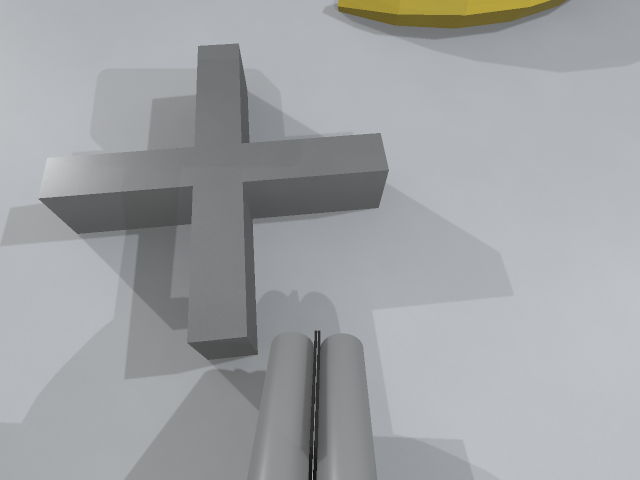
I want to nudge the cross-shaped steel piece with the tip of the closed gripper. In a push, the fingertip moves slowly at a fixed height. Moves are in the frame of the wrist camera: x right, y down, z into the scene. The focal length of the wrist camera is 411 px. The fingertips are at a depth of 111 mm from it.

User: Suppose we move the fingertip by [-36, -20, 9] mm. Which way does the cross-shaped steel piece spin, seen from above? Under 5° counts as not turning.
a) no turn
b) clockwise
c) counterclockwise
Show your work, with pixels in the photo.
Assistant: The push goes from [316, 358] to [193, 280].
In the photo, it goes mostly left.
The center of mass is at [224, 184]. Projected to the push's height, it's at [222, 177].
The push's line passes below the center of mass.
Pushing left, below the center of mass, turns it clockwise.
Answer: b
